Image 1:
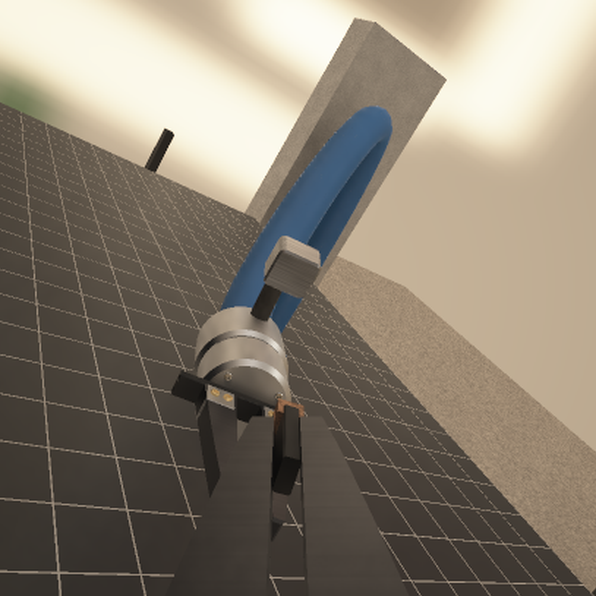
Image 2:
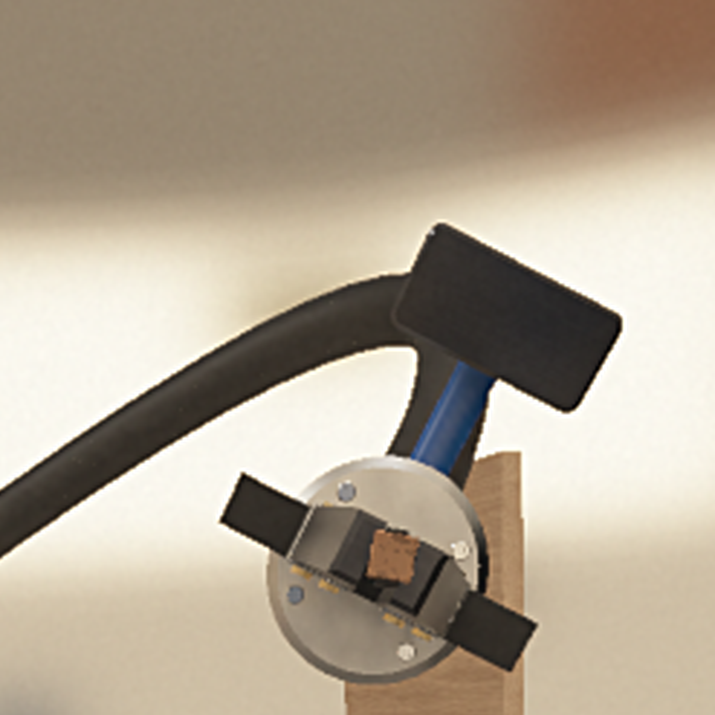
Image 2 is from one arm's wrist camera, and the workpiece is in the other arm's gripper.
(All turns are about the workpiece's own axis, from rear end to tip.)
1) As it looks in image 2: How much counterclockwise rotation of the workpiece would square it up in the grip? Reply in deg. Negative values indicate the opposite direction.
-17.1
